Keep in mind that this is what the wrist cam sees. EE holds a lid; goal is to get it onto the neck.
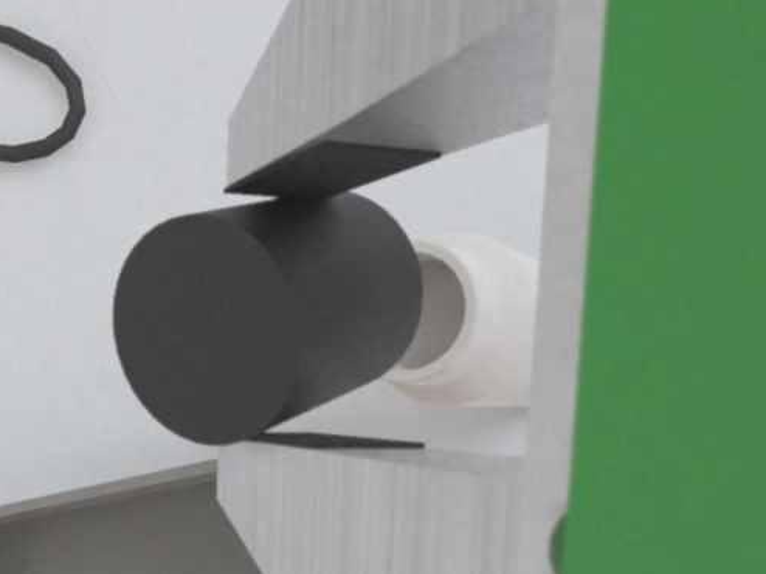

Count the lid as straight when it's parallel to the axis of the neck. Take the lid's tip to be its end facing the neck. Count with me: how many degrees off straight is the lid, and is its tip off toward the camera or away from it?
3.5 degrees, toward the camera.
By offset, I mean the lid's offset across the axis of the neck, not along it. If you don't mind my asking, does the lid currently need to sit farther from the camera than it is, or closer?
closer
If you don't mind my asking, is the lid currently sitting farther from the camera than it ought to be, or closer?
farther
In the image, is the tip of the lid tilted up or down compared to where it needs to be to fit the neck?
up
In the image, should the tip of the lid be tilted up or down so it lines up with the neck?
down
